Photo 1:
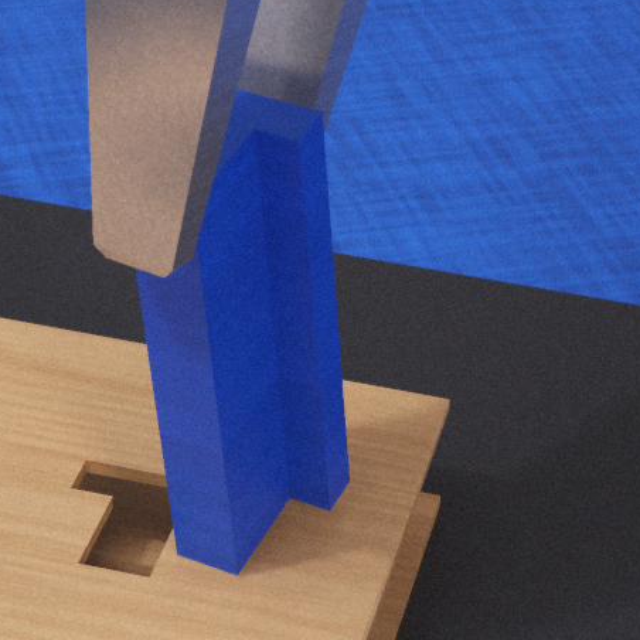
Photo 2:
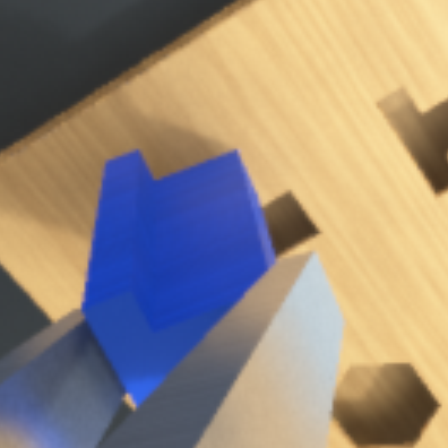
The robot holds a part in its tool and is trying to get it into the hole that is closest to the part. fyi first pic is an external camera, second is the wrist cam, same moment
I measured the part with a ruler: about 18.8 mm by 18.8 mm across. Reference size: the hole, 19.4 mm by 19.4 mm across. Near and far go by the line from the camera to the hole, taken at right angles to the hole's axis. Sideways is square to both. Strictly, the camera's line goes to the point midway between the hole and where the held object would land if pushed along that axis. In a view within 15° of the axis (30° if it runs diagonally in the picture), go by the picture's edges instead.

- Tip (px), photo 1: (244, 510)
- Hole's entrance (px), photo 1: (138, 521)
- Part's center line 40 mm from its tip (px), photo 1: (215, 260)
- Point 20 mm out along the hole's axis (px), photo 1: (140, 384)
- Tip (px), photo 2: (190, 194)
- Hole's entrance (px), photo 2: (255, 241)
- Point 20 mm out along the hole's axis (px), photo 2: (240, 293)
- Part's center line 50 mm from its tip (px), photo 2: (203, 324)
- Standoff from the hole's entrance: 2.1 mm
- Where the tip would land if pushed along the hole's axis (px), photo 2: (193, 189)
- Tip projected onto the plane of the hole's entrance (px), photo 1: (244, 524)

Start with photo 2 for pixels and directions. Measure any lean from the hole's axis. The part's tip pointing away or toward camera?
away

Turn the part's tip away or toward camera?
toward

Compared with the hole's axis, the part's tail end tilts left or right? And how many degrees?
Right, 9°

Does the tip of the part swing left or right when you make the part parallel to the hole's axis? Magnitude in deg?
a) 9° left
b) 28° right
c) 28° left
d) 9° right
d

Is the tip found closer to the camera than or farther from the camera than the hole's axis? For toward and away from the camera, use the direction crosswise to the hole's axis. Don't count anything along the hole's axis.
Closer

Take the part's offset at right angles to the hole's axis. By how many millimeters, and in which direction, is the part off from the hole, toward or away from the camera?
4.4 mm toward the camera

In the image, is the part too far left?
Yes

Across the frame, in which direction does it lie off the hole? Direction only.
left

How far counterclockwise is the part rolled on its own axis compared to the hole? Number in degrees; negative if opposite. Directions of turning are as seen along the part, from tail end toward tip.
-13
